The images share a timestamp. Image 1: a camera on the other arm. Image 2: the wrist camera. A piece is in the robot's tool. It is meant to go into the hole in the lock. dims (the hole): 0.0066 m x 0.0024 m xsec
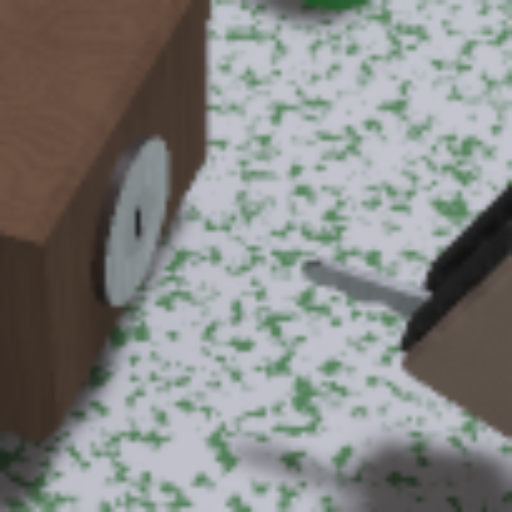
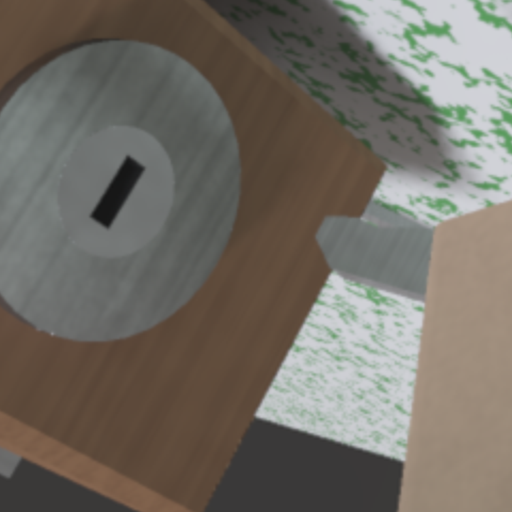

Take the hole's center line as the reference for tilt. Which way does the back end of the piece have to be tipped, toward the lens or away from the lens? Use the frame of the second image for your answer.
Toward the lens
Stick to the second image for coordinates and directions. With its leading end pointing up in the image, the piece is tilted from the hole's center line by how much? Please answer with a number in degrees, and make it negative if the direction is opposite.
1.8
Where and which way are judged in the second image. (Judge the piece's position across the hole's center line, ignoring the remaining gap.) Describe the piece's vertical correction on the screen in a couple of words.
Move it down
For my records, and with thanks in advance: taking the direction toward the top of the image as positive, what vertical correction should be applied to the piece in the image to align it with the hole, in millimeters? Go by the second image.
-0.7 mm
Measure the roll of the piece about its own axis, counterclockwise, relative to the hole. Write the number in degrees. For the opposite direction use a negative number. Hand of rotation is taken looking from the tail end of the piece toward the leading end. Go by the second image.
0.0
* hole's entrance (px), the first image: [138, 222]
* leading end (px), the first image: [304, 269]
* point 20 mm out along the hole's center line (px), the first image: [259, 252]
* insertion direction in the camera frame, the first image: [-0.91, -0.23, 0.33]
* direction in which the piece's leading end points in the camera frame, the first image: [-0.87, -0.29, 0.39]
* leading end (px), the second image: [326, 232]
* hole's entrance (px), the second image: [117, 191]
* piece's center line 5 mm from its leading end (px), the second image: [374, 244]
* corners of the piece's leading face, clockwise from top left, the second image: [325, 216], [338, 227], [327, 247], [315, 236]
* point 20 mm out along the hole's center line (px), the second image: [259, 225]
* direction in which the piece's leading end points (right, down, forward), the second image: [-0.82, -0.16, 0.55]
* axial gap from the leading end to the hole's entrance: 27.5 mm
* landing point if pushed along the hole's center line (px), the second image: [124, 185]
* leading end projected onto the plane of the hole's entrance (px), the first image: [137, 227]
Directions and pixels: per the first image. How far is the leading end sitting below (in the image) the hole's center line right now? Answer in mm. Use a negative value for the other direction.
0.7
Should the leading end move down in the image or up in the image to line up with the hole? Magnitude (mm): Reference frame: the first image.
0.7 mm up
